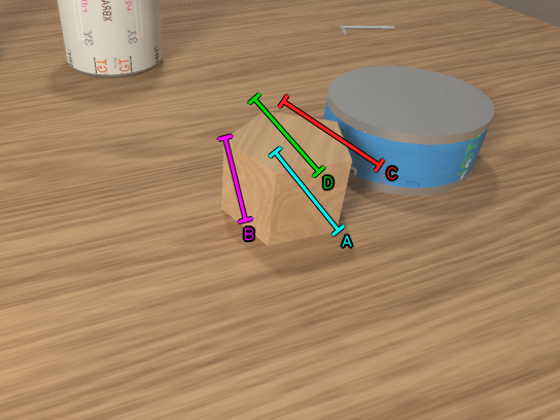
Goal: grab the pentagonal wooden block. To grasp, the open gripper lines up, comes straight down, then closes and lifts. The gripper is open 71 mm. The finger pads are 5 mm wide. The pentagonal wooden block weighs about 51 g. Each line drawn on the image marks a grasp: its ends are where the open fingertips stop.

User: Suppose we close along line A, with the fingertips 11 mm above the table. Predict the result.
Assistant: It's held firmly, and lifts cleanly.
